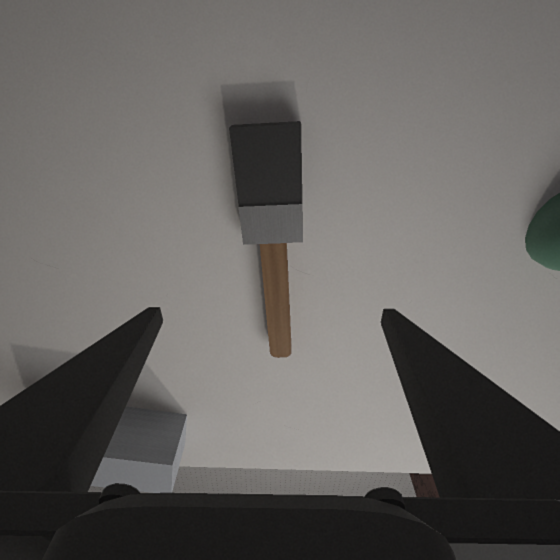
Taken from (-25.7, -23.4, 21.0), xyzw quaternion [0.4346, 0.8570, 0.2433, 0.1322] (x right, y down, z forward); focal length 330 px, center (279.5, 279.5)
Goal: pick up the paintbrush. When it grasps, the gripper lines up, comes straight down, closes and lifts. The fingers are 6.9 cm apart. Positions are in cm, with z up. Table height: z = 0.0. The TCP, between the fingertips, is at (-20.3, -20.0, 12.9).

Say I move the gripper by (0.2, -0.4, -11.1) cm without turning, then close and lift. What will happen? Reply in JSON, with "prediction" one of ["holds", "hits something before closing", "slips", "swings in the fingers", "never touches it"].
{"prediction": "never touches it"}

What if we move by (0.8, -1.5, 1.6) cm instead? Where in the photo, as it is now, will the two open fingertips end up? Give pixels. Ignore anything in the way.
(79, 343) and (333, 345)

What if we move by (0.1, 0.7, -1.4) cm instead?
(190, 302) and (384, 304)

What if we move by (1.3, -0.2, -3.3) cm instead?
(168, 281) and (335, 282)

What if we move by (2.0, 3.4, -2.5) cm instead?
(232, 343) and (390, 344)
